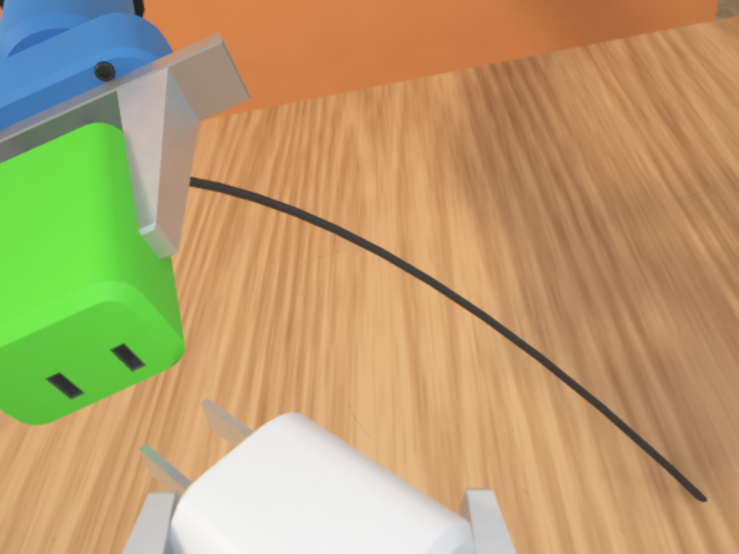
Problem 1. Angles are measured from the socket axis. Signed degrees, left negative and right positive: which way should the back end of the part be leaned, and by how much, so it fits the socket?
-28.2°
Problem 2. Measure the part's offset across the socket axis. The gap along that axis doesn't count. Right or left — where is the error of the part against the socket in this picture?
Right
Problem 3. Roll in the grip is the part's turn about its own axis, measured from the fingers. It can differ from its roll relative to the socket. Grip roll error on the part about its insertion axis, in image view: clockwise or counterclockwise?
counterclockwise
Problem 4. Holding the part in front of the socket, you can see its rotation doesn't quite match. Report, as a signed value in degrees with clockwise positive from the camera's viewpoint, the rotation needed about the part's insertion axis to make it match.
-17.5 degrees
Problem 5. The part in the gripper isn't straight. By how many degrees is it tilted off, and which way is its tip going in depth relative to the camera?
17.3°, tip away from the camera
